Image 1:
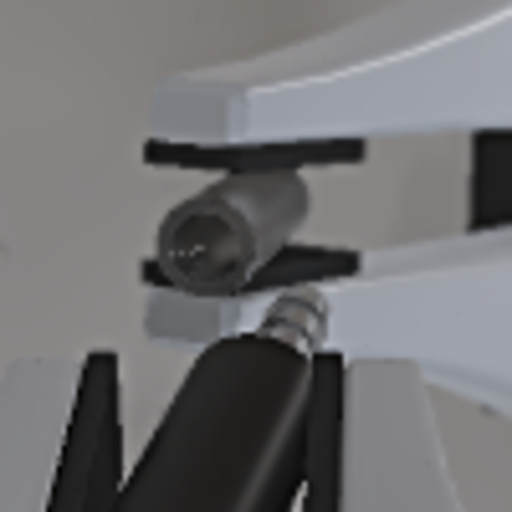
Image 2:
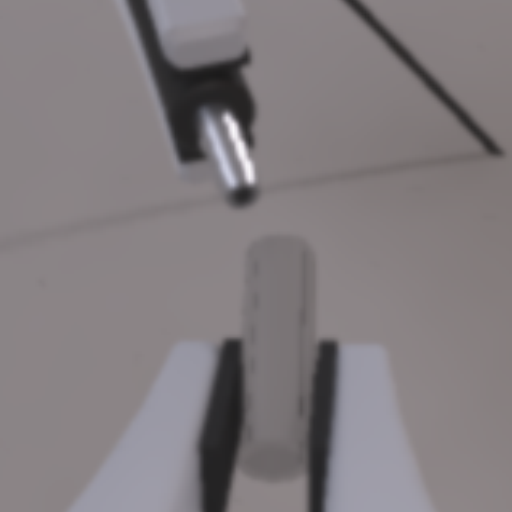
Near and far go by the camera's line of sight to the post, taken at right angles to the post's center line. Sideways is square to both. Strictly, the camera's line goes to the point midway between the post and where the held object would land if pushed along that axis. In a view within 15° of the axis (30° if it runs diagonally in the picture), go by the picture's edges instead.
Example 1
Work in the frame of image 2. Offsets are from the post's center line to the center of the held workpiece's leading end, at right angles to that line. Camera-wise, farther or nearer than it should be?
Farther
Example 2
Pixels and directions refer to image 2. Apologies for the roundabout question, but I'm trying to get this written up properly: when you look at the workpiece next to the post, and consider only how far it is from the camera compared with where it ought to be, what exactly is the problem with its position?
It's too far from the camera
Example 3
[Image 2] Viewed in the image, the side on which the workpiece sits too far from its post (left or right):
Right
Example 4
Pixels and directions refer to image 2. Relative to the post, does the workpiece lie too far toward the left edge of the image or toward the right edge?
It lies too far toward the right edge.
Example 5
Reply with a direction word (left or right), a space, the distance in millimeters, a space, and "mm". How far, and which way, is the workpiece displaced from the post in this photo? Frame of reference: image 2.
right 2 mm
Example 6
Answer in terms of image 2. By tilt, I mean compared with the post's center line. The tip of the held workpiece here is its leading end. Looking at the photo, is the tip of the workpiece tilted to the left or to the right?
To the right.
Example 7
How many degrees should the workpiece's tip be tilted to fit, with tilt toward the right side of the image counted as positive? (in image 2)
-17°
